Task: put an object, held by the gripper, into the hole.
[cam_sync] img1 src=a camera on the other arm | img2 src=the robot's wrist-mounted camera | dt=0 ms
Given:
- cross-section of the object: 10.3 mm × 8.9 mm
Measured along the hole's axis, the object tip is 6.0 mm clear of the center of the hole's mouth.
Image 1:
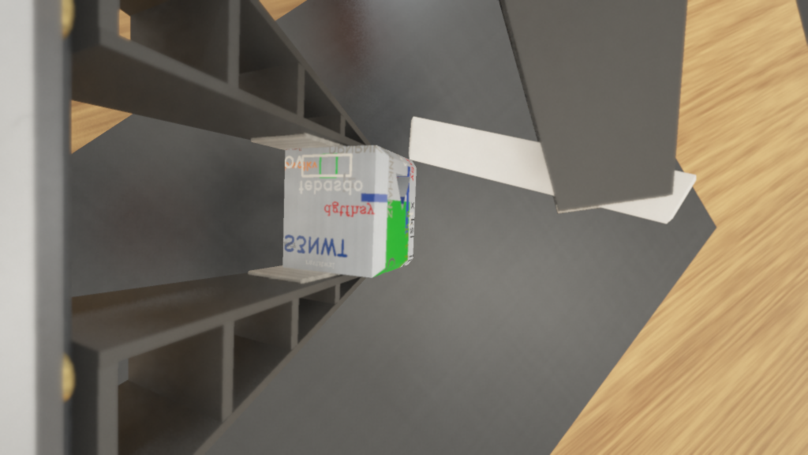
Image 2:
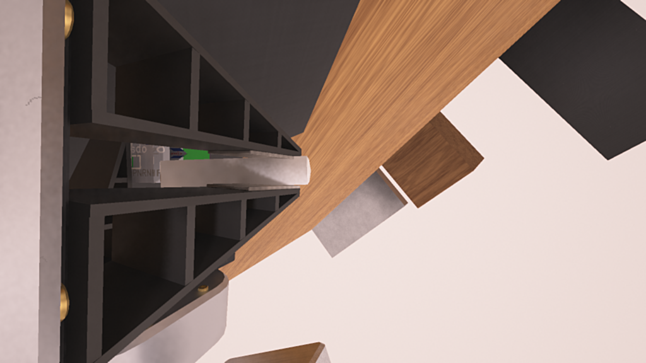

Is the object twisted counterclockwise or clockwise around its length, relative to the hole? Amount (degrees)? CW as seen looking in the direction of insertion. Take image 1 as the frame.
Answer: Clockwise, 1°
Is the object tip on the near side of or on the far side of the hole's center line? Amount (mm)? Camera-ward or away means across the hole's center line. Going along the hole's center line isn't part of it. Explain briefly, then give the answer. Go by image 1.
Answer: Image 1: tip at (414, 134), hole at (403, 186)
Image 2: tip at (164, 174), hole at (176, 152)
Let g be the gap along the axis, d the offset away from image 1's camera, and s the offset downward in image 1
s ≈ -13.1 mm
In image 1 it looks 2.5 mm out along the axis: 0.93 g + 0.37 d + 0.03 s = 2.5
In image 2 it looks 8.3 mm across the axis (down is positive): -1.0 d - 0.07 s = 8.3
Solving: g = 6.0 mm, d = -7.4 mm
=> Near side, 7.4 mm
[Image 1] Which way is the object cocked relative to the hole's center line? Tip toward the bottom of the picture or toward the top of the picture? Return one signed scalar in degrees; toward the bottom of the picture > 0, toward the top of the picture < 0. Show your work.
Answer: Tip at (414, 134)
50 mm back along its center line: (647, 187)
If it were straight, that would be at (664, 121)
The difference has a component of 65.2 px toward the bottom of the picture
At about 5.37 px/mm, that's 65.2 / 5.37 = 12.1 mm
Its back end leans asin(12.1 / 50) = 14° that way, so its tip points toward the top of the picture
=> -14
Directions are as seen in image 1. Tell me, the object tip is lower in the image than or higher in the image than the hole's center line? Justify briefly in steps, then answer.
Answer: Tip at (414, 134), hole at (403, 186)
Gap along the axis ≈ 6.0 mm
Pushed straight in, it lands at (391, 135)
Its miss has a component of 51.2 px toward the top of the picture
Scale that way ≈ 3.9 px/mm
Offset = 51.2 / 3.9 = 13.1 mm
=> Higher
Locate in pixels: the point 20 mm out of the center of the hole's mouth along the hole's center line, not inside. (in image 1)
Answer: (476, 187)
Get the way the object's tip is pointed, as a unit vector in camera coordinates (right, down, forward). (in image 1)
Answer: [-0.91, -0.29, 0.31]
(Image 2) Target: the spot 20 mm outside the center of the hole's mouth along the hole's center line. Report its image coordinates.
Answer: (215, 151)
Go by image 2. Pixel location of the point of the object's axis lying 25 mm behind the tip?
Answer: (228, 172)
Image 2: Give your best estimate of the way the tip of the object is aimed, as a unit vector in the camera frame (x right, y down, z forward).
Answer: [-1.00, 0.03, 0.05]
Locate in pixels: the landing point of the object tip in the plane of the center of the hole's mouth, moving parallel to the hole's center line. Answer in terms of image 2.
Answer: (151, 174)
